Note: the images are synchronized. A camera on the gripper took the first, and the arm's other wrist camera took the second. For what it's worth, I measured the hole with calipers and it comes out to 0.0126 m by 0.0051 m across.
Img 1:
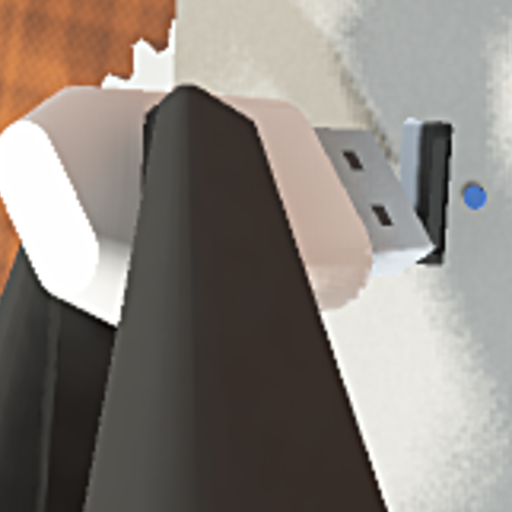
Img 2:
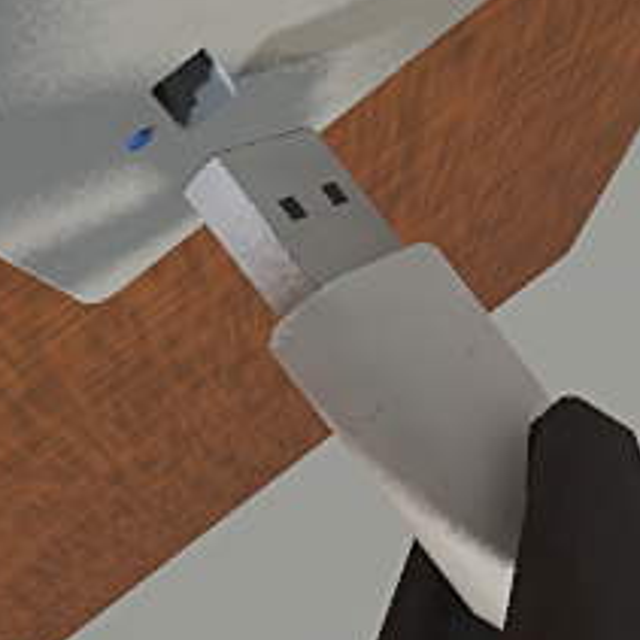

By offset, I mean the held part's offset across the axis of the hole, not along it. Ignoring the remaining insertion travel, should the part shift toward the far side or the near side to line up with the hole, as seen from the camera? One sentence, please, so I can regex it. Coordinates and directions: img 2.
It should shift toward the far side.
